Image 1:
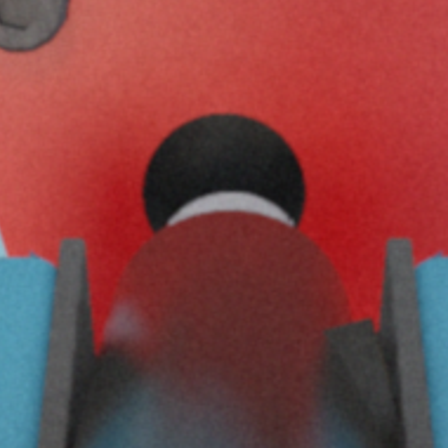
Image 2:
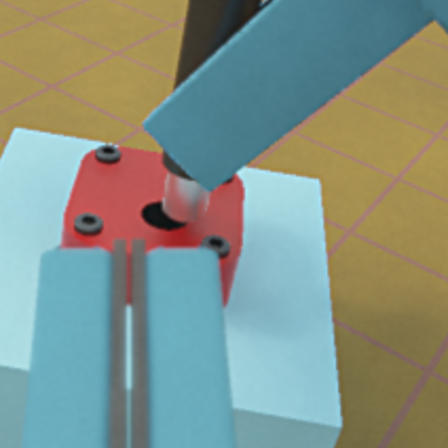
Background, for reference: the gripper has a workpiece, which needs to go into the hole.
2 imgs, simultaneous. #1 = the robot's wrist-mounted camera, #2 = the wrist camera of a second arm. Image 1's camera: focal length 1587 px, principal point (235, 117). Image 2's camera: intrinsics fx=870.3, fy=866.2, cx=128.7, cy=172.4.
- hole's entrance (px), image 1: (224, 193)
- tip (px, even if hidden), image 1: (230, 265)
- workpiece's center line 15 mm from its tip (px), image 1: (229, 350)
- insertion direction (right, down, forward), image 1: [0.00, -0.19, 0.98]
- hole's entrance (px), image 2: (164, 215)
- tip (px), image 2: (183, 208)
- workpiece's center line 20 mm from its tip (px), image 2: (200, 124)
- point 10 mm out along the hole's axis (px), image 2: (171, 175)
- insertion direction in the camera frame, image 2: [-0.12, 0.82, 0.57]
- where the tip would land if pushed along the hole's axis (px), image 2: (181, 220)
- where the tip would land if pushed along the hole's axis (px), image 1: (230, 252)
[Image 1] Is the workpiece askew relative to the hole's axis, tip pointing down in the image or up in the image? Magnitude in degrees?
0 degrees
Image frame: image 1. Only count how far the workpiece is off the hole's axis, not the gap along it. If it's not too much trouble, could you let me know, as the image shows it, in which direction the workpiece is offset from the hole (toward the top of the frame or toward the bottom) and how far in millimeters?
Toward the bottom of the frame, 4 mm
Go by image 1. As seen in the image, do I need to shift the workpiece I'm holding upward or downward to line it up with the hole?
upward
